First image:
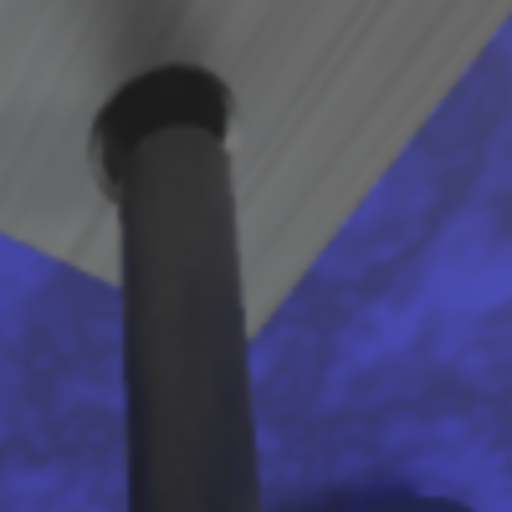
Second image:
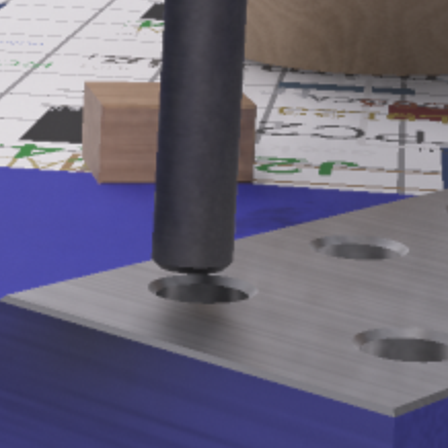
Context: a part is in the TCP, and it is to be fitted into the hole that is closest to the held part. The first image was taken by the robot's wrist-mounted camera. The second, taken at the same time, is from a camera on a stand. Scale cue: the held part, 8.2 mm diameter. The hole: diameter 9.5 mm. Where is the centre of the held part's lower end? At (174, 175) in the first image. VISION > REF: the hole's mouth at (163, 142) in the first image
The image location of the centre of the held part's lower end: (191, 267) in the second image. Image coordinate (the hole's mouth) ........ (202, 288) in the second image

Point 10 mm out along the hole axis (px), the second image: (206, 191)
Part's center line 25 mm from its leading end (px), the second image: (204, 18)
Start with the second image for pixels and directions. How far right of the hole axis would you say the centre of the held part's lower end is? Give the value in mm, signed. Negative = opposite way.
-1.2
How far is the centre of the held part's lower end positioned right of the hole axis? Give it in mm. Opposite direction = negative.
-1.2
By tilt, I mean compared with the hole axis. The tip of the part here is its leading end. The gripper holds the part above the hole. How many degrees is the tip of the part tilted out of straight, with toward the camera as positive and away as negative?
+3°
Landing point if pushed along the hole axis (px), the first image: (171, 155)
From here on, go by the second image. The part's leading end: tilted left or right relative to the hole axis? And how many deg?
Left, 1 degree
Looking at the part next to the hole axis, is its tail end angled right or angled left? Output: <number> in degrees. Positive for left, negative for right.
-1
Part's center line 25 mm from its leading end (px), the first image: (188, 416)
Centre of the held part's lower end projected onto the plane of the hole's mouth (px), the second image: (190, 289)
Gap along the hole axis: 2.3 mm
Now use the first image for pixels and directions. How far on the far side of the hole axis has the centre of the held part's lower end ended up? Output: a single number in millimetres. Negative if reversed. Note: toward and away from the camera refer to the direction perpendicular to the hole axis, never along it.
1.2
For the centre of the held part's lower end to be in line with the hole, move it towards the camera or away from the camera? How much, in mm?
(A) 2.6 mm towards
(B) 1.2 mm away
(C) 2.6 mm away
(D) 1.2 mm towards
D
